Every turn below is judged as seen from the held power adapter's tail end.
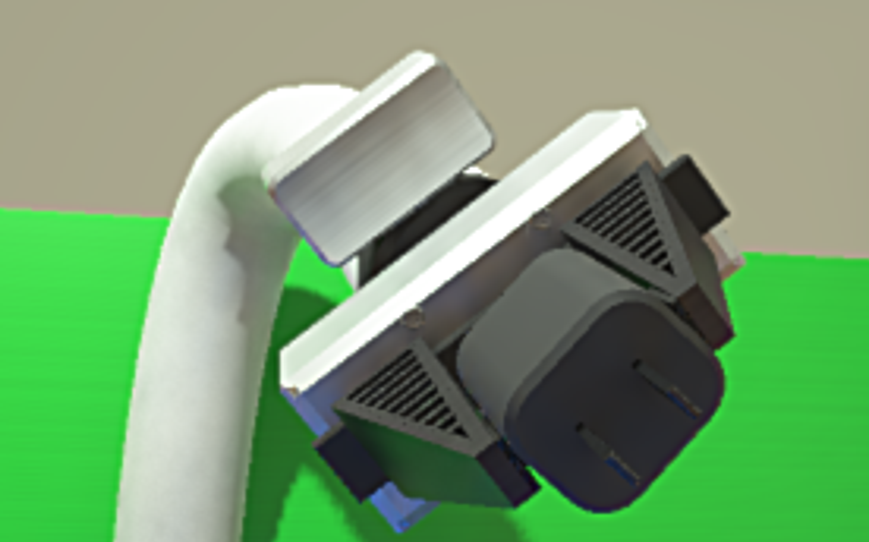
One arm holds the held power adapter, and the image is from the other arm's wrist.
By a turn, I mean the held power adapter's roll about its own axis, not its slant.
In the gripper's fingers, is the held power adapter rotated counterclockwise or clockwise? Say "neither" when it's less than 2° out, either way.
Clockwise

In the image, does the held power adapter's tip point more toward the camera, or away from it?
Toward
